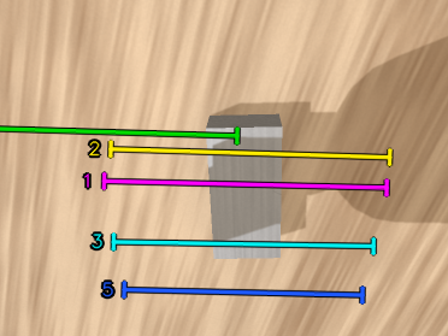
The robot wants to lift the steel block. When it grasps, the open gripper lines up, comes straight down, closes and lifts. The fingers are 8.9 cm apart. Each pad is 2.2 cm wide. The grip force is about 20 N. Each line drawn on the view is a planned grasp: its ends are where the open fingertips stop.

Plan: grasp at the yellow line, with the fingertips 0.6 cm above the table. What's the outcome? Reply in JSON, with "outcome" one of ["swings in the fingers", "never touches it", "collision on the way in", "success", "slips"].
{"outcome": "success"}
